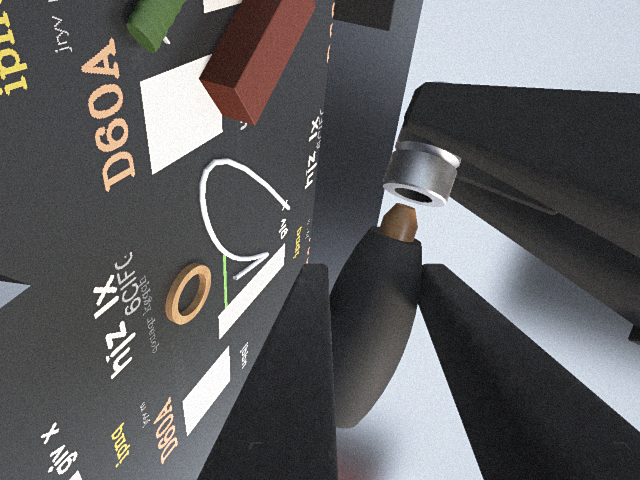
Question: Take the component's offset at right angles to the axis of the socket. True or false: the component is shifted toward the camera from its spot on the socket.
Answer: True
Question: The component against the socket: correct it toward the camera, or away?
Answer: away
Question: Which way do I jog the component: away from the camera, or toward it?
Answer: away
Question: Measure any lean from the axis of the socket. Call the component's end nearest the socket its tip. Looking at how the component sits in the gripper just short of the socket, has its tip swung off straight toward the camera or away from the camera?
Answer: Its tip has swung 19.6° toward the camera.
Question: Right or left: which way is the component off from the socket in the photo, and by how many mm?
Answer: Left, 0.7 mm
